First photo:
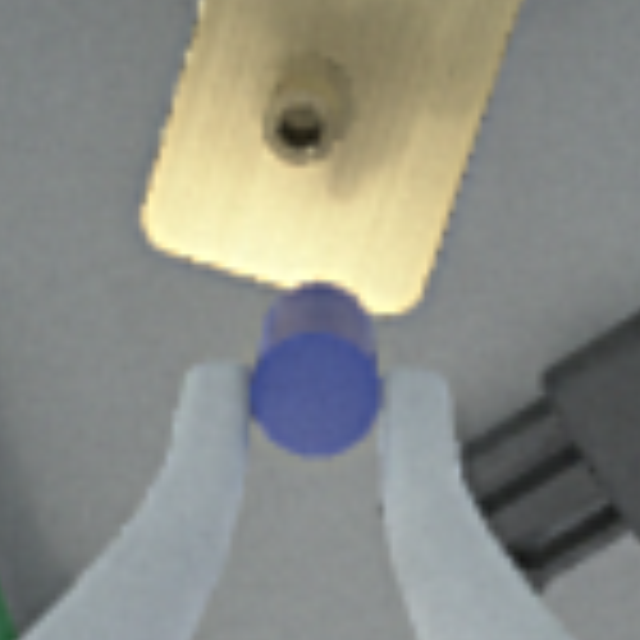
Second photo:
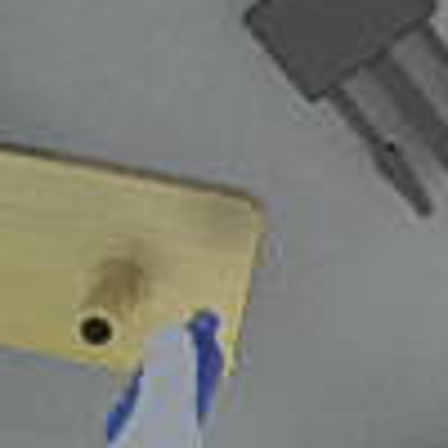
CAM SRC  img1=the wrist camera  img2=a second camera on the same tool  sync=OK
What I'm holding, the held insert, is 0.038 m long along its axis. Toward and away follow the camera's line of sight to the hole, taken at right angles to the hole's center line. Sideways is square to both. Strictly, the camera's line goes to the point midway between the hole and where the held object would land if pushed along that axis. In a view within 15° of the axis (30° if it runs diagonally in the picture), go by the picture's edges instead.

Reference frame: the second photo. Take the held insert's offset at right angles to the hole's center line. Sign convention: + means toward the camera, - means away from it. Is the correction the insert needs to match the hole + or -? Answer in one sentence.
The correction is -.
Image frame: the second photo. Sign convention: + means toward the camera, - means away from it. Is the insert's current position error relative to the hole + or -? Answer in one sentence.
The error is +.
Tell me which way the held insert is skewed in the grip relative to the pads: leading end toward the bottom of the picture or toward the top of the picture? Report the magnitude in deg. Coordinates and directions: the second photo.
0 degrees
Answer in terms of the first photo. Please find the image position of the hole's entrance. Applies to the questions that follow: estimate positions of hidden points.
(300, 128)
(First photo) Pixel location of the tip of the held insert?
(319, 303)
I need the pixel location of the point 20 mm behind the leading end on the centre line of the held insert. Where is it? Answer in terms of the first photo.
(317, 345)
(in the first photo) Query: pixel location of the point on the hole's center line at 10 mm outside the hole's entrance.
(297, 143)
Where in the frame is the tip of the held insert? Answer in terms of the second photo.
(205, 322)
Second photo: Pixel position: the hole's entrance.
(96, 331)
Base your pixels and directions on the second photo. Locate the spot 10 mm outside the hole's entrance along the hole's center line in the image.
(82, 356)
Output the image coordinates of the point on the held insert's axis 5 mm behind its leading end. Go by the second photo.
(199, 334)
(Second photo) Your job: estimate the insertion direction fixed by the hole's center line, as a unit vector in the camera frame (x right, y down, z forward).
[0.13, -0.47, 0.87]
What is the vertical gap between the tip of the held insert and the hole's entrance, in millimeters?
4.4
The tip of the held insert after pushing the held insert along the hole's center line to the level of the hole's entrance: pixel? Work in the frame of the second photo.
(208, 312)
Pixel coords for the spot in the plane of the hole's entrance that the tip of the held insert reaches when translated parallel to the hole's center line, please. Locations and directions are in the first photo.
(320, 292)
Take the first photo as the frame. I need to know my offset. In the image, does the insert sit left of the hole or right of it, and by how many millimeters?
Right of it, 2.2 mm
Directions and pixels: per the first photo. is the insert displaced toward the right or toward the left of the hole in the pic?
toward the right
